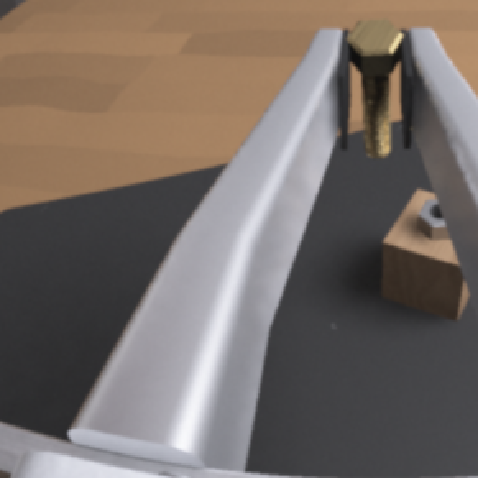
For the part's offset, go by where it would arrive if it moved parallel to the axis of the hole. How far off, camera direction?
10 mm too close to the camera.
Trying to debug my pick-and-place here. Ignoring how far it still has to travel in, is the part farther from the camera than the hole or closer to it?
Closer
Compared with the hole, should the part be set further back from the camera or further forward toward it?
Further back
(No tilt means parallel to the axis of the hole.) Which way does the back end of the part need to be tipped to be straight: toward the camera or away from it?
The back end needs to be tipped away from the camera.
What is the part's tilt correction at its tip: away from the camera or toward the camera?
The tip needs 19° toward the camera.
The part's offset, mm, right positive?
-22 mm
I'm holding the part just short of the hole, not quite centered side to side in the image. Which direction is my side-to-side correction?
Rightward.
